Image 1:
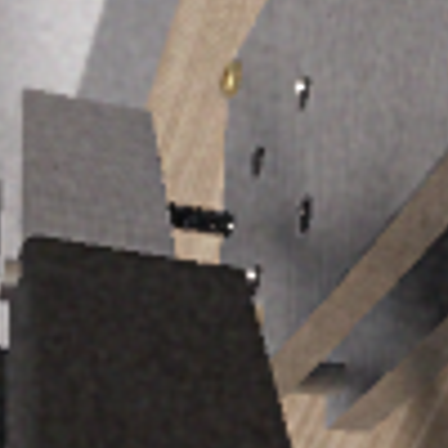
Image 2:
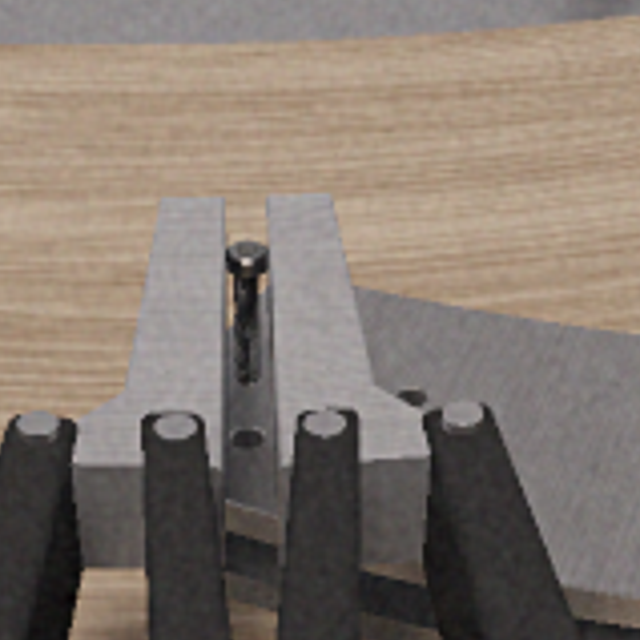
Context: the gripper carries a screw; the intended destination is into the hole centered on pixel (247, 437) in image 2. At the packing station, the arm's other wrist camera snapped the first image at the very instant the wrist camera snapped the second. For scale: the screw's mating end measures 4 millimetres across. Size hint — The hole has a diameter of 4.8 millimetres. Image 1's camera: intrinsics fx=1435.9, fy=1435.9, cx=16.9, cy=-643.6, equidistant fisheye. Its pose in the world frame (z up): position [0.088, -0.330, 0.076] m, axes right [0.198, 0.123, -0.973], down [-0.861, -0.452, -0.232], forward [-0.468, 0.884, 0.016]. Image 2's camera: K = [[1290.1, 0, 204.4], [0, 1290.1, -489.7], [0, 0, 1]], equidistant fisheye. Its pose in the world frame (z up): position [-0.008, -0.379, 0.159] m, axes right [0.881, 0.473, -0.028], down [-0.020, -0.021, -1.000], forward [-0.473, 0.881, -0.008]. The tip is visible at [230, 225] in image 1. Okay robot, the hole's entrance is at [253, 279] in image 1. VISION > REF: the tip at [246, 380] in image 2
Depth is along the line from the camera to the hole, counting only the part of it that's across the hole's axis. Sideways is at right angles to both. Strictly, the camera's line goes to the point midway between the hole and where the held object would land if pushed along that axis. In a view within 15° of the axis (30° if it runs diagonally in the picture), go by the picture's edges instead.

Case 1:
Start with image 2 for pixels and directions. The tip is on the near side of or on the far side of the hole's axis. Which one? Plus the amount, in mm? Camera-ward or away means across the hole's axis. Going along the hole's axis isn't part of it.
12 mm to the far side

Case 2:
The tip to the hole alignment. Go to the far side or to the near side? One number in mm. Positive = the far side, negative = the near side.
-12

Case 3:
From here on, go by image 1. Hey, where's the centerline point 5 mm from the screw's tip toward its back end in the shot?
[195, 219]

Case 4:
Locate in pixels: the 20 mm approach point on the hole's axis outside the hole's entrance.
[101, 257]

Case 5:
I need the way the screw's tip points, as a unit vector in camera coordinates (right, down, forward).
[0.97, 0.25, -0.02]

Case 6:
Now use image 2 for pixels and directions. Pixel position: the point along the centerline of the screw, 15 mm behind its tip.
[247, 306]

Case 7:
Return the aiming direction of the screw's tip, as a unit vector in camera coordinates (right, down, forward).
[0.01, 1.00, 0.01]

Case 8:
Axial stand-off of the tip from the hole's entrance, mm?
2 mm

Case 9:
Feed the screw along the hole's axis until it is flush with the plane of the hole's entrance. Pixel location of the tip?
[247, 387]

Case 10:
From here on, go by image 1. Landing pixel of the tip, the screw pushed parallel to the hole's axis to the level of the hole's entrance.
[242, 227]
